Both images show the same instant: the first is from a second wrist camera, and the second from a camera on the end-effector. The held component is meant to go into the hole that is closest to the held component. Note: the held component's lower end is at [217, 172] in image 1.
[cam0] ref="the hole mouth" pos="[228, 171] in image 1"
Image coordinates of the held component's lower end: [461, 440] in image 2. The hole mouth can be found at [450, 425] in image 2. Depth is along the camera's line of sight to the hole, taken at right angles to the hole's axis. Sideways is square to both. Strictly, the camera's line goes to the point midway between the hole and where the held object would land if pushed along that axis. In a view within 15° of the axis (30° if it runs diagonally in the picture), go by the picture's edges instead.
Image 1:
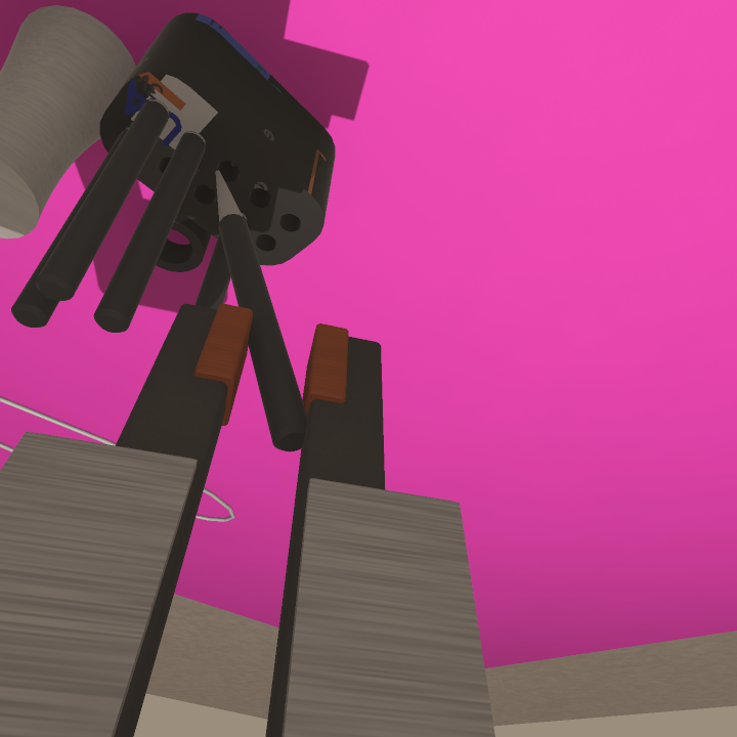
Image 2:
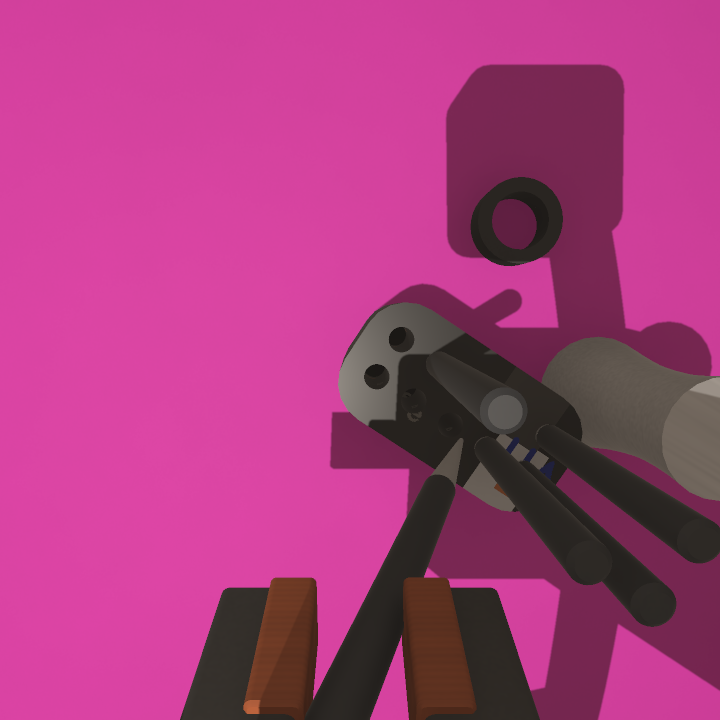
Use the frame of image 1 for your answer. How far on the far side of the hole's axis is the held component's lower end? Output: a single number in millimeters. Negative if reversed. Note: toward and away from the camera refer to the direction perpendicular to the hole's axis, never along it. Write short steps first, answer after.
Image 1: tip at [217, 172], hole at [228, 171]
Image 2: tip at [461, 440], hole at [450, 425]
Let g be the gap along the axis, d the offset away from image 1's camera, and s the offset to the right in image 1
s ≈ -2.7 mm
In image 1 it looks 1.4 mm out along the axis: 0.58 g + 0.82 d + 0.01 s = 1.4
In image 2 it looks 4.9 mm out along the axis: 0.25 g - 0.6 d - 0.76 s = 4.9
Solving: g = 5.8 mm, d = -2.3 mm
Final answer: -2.3
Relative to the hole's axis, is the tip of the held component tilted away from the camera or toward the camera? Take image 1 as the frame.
away
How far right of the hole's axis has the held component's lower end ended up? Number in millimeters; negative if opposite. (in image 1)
-2.7
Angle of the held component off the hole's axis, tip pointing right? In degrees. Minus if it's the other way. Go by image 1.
-16
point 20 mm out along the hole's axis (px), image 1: [213, 211]
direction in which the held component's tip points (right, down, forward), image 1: [-0.30, -0.69, 0.66]
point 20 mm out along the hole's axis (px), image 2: [463, 441]
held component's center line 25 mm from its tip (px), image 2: [443, 480]
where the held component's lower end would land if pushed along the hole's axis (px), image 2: [457, 435]
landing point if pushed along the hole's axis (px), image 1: [222, 161]
